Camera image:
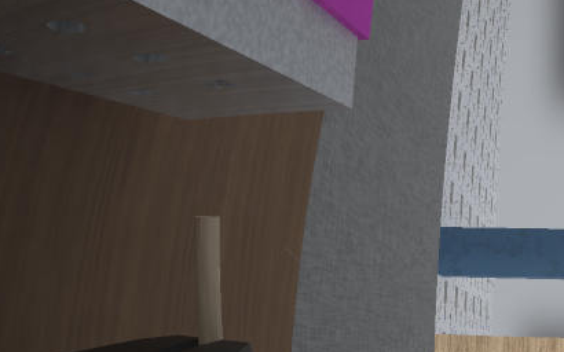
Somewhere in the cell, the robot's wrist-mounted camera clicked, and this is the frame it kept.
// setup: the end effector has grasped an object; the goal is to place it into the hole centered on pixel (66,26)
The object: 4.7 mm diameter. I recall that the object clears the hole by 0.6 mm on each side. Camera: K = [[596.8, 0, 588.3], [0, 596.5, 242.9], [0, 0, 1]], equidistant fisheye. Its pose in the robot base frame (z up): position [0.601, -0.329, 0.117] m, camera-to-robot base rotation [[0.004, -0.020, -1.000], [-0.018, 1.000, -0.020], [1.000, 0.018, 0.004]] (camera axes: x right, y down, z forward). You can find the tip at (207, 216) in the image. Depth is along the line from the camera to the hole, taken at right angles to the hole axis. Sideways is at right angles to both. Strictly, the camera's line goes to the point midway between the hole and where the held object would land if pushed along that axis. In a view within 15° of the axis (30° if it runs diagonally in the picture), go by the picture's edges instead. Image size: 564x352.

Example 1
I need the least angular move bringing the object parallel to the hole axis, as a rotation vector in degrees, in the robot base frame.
[0, 0, -1]
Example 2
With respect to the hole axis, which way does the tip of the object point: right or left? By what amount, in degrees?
0 degrees
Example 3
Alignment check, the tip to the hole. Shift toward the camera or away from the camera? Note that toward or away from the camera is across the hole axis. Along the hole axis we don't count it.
Toward
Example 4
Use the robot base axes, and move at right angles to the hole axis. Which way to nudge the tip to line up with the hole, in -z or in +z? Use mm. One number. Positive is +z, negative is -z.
-1.5
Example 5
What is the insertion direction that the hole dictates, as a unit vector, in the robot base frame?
[0.05, -1.00, 0.00]
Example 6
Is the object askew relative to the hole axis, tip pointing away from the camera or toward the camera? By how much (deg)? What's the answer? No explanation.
1 degree toward
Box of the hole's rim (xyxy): [47, 19, 86, 32]
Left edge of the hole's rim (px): (47, 25)
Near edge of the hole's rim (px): (65, 19)
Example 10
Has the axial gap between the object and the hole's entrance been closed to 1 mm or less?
No
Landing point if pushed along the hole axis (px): (215, 79)
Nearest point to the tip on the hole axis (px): (48, 213)
